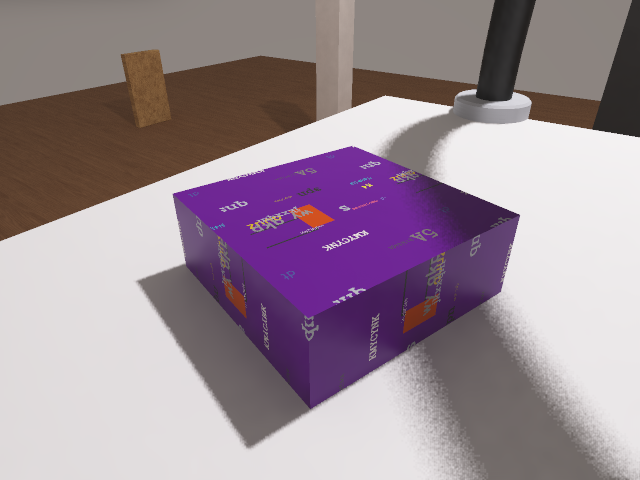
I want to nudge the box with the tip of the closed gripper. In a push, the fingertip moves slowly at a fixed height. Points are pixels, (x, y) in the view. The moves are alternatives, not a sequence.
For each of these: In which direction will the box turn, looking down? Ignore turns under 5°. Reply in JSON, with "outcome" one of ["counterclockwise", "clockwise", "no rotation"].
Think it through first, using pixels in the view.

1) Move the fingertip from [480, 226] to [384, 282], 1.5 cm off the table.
Center of mass: [337, 242]
Looking along the push, its line passes 3.5 cm left of the center of mass.
Pushing on the left turns it clockwise.
Answer: {"outcome": "clockwise"}

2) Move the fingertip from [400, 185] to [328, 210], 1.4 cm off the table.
Center of mass: [337, 242]
Looking along the push, its line passes 5.1 cm right of the center of mass.
Pushing on the right turns it counterclockwise.
Answer: {"outcome": "counterclockwise"}

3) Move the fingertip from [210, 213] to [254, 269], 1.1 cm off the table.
Center of mass: [337, 242]
Looking along the push, its line passes 4.4 cm right of the center of mass.
Pushing on the right turns it counterclockwise.
Answer: {"outcome": "counterclockwise"}
